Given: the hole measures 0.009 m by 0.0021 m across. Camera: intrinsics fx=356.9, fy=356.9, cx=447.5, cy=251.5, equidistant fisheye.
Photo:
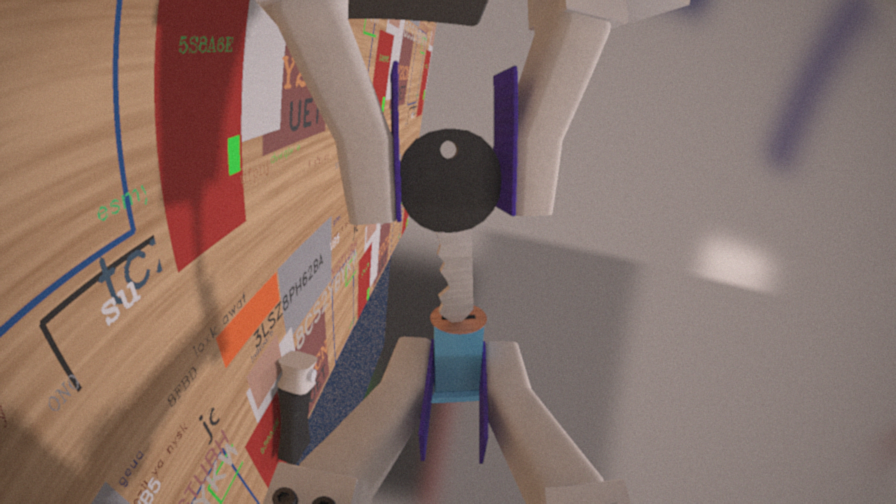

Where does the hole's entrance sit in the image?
[458, 317]
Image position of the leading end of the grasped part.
[456, 320]
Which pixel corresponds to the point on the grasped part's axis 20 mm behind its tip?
[452, 245]
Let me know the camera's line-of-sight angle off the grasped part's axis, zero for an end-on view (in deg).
62 deg
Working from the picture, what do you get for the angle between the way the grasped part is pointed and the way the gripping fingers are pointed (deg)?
2 deg
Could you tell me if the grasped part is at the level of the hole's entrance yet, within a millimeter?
Yes
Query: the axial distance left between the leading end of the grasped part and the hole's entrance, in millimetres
0 mm
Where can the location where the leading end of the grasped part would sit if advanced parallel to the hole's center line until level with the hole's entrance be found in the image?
[456, 321]
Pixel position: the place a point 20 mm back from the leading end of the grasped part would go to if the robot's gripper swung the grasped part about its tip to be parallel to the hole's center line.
[458, 248]
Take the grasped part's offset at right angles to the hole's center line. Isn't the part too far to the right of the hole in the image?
No
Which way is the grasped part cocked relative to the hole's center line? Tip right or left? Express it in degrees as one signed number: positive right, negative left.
4
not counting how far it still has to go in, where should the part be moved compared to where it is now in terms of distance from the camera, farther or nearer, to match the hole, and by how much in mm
farther, 2 mm
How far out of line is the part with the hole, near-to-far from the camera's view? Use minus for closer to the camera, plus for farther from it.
-2 mm
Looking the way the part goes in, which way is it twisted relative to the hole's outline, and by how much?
Counterclockwise, 6°
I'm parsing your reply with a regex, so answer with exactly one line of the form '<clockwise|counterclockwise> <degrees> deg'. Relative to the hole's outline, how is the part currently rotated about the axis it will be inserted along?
counterclockwise 6 deg
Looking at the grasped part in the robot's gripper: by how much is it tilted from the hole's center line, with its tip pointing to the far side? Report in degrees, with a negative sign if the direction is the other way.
-6
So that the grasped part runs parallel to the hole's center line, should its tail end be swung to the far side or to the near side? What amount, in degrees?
Near side, 6 deg
